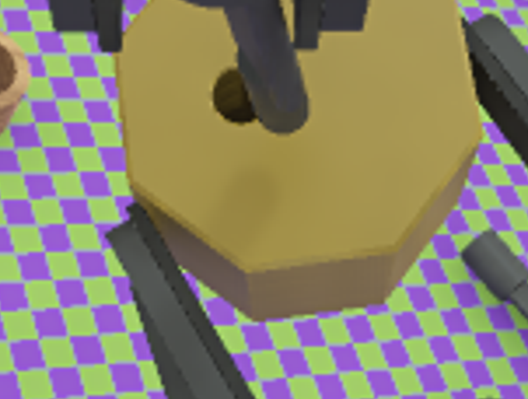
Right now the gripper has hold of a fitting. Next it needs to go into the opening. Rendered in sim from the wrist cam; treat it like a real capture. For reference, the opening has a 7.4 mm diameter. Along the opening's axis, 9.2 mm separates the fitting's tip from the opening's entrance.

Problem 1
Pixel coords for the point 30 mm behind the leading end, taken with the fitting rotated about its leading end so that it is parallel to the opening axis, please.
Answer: [280, 20]
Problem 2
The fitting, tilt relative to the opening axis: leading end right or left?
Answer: right
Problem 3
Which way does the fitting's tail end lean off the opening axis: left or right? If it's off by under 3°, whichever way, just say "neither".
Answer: left
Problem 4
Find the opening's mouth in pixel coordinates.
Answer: [241, 94]
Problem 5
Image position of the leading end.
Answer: [283, 109]
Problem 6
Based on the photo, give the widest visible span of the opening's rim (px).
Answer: 59 px
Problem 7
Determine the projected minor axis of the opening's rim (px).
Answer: 55 px
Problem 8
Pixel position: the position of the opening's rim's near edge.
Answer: [242, 122]
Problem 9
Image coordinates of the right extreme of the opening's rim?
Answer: [270, 92]
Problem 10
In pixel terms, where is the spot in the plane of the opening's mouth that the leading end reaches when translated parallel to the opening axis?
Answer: [283, 131]
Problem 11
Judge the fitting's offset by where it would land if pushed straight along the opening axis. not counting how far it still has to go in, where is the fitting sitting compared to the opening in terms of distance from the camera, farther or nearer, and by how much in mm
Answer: nearer, 5.2 mm
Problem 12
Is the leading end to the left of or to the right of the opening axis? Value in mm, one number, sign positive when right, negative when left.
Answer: 5.0
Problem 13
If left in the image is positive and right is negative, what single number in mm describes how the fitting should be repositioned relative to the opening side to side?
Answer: +5.0 mm
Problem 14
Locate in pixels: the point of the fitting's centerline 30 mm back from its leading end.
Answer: [255, 24]
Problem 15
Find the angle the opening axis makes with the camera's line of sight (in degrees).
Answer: 18°
